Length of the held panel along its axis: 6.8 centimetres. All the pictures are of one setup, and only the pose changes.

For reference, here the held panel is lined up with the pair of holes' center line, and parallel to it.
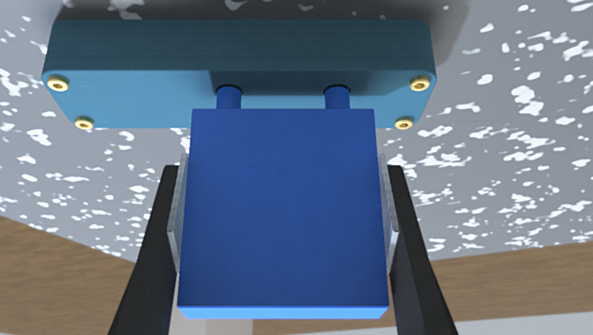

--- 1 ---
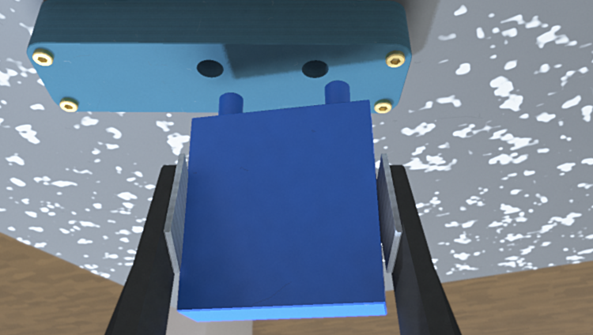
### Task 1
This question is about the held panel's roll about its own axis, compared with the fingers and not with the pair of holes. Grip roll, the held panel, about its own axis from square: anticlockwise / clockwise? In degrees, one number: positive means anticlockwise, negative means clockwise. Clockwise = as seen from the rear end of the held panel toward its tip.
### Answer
11.3
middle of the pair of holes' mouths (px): [262, 69]
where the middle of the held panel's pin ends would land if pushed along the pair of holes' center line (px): [283, 70]
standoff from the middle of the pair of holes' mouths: 9 mm

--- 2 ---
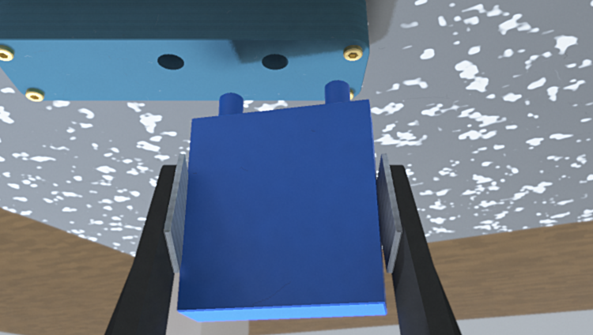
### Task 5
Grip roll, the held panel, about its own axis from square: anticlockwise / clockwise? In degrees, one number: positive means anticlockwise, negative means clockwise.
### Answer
11.9
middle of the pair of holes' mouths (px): [222, 62]
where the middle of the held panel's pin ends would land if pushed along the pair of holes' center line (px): [283, 60]
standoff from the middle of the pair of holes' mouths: 12 mm

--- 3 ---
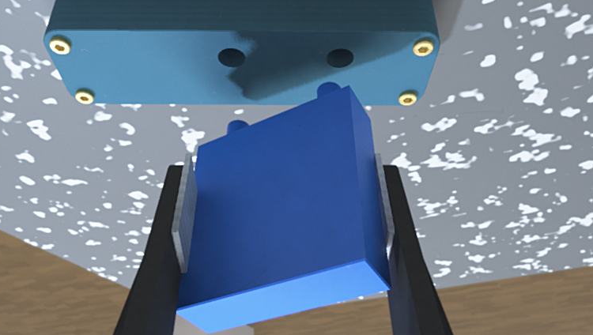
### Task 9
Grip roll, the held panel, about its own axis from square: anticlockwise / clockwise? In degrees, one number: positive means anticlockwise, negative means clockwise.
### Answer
29.7
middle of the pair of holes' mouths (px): [285, 58]
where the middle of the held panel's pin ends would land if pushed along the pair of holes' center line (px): [282, 87]
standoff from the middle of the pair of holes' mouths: 9 mm

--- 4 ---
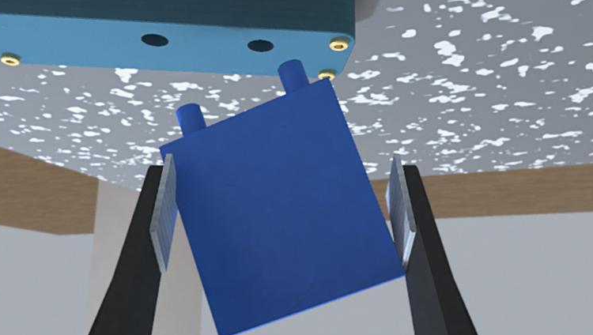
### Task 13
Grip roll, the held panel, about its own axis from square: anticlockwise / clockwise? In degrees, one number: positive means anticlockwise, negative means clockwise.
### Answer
12.6
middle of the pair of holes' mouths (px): [208, 43]
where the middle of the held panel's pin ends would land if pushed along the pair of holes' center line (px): [239, 33]
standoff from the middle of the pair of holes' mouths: 17 mm

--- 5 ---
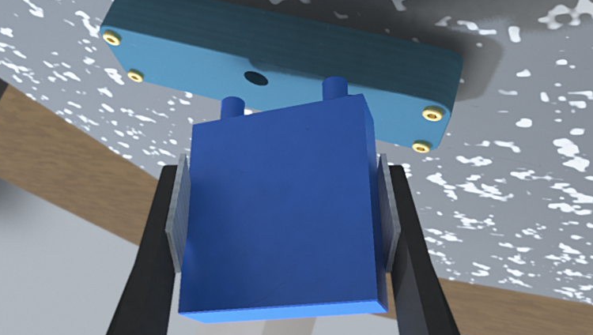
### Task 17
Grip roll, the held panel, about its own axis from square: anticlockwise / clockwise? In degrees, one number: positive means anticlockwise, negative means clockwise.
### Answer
19.3
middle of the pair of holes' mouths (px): [304, 90]
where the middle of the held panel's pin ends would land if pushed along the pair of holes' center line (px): [288, 74]
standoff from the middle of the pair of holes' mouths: 6 mm

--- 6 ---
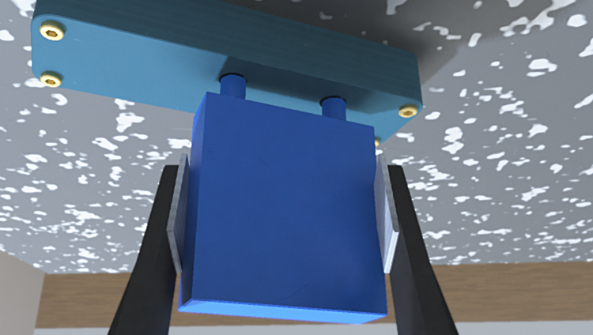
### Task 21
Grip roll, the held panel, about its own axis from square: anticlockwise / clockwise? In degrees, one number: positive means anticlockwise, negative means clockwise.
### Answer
-21.7
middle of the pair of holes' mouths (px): [284, 92]
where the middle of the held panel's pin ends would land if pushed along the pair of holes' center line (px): [285, 91]
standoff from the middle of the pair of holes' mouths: 0 mm

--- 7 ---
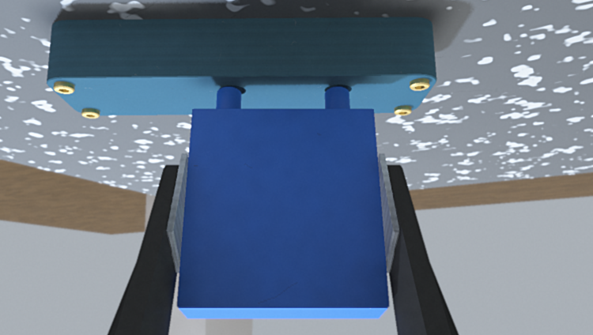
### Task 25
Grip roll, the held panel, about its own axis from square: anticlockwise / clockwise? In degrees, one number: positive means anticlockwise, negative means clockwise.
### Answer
0.0
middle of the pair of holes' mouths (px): [285, 90]
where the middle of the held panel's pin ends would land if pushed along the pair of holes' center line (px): [283, 86]
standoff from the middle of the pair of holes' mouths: 2 mm
